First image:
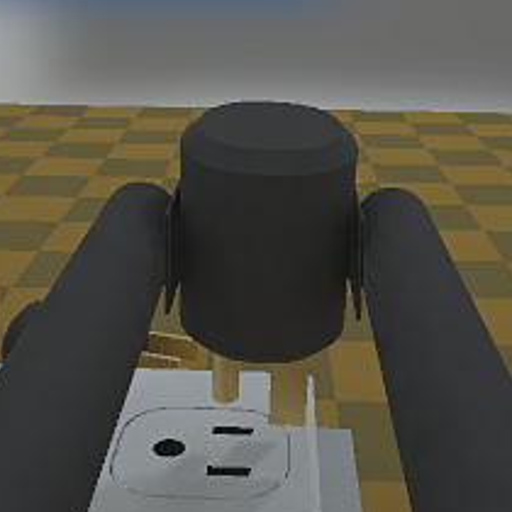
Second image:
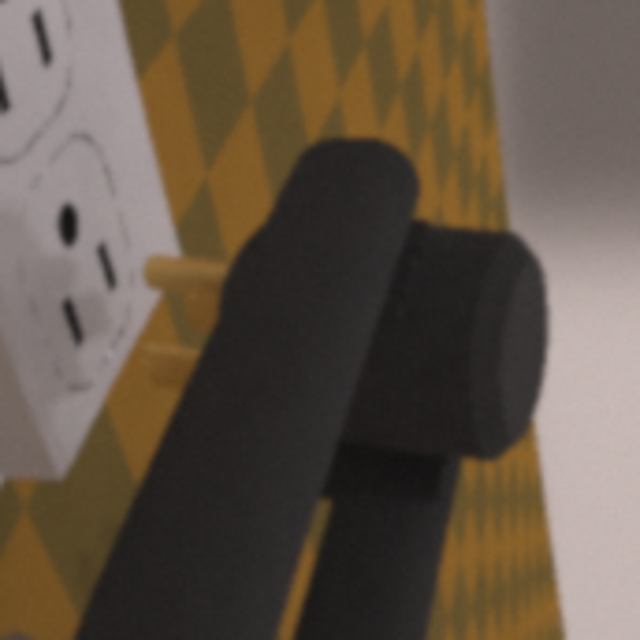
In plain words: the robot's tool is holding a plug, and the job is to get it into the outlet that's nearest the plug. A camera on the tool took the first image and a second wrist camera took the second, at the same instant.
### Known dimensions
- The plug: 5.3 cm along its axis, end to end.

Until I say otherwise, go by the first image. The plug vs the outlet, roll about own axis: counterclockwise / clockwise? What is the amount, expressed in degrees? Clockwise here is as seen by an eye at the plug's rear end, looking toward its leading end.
0°
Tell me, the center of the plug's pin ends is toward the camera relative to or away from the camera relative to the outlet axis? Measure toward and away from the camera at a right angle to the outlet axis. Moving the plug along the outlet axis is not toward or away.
away
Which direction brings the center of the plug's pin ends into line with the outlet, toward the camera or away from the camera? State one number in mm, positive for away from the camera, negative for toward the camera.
-2.8
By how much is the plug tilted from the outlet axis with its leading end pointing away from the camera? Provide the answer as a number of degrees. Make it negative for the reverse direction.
+9
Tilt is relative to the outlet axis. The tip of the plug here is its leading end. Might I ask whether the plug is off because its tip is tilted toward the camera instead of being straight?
No
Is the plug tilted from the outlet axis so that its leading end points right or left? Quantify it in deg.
left, 1°
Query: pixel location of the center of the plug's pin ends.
(258, 399)
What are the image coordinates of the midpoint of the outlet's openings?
(202, 449)
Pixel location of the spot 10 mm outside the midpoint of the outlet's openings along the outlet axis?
(202, 397)
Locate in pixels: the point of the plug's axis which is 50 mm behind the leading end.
(269, 140)
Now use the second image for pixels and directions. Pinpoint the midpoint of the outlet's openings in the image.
(80, 262)
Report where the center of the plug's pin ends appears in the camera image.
(159, 306)
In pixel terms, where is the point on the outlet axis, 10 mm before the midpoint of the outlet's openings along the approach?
(146, 261)
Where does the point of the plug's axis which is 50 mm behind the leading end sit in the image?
(505, 347)
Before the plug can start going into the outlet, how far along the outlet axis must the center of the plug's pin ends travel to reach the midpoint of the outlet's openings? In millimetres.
8.2 mm
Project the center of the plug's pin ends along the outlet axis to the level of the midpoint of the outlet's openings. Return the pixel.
(108, 306)
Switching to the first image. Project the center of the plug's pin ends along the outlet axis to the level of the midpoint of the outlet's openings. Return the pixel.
(257, 440)
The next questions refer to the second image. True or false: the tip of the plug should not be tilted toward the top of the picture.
True
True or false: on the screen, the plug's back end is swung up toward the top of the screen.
False
